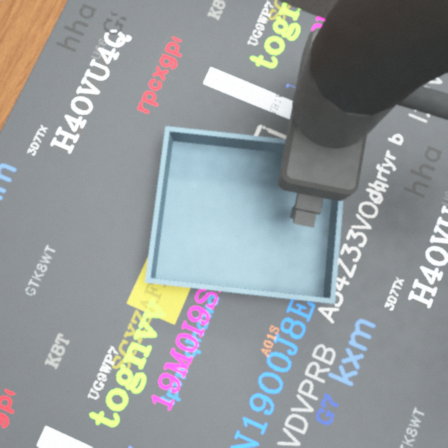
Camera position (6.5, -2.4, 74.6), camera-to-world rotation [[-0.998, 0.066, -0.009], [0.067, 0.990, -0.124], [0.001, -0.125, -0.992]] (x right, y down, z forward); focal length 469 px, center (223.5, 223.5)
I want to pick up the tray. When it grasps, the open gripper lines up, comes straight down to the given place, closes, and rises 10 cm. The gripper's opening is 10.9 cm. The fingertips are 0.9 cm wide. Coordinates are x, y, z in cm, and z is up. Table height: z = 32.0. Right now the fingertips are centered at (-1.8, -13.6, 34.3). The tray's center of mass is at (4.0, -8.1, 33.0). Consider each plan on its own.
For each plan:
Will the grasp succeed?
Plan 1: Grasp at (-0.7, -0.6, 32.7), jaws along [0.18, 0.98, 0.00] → Yes.
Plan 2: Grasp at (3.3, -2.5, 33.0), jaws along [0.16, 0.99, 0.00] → Yes.
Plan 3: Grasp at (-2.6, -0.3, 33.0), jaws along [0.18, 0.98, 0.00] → No.
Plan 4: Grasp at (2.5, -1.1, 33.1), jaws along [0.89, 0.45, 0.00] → No.
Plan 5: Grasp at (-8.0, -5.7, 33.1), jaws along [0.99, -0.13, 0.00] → Yes.
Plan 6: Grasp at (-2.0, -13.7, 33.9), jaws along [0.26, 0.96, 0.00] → Yes.
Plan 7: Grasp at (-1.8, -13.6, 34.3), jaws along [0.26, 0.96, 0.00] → Yes.
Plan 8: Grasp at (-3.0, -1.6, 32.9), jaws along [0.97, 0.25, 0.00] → No.
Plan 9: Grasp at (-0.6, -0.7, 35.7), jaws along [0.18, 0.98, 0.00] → No.
